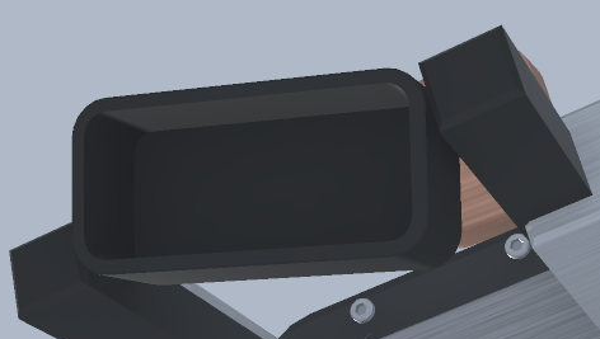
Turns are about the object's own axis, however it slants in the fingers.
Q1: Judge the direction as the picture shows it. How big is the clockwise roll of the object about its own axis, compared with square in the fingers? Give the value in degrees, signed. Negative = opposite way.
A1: 18.8
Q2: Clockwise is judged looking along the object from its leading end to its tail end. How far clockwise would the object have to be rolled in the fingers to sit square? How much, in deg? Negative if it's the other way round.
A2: -18.8
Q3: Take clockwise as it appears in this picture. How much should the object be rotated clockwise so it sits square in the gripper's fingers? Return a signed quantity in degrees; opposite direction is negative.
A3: -18.8
